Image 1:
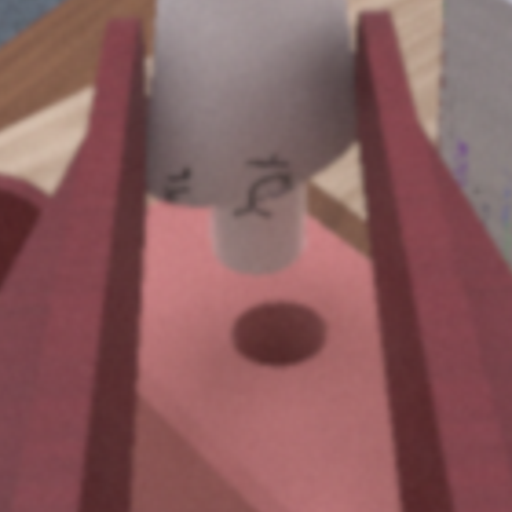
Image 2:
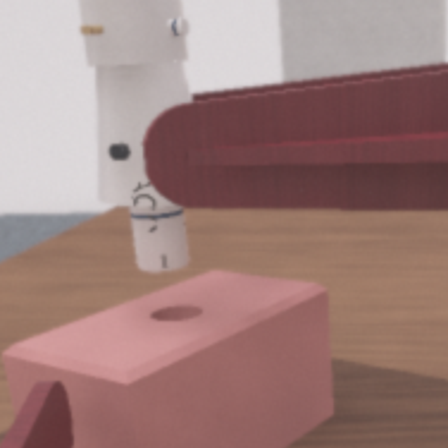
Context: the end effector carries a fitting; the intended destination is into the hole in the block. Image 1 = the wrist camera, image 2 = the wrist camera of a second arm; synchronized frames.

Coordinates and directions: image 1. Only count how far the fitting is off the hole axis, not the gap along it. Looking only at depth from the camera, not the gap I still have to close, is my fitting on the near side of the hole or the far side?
It's on the far side.
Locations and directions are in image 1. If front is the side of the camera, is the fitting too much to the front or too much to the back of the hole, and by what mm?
Too much to the back, 2 mm.
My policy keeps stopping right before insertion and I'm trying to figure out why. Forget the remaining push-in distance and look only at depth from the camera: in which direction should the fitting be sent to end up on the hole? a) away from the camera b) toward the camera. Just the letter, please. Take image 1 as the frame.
b
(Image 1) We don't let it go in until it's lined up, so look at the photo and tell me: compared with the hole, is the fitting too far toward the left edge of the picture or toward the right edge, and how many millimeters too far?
Toward the left edge, 2 mm
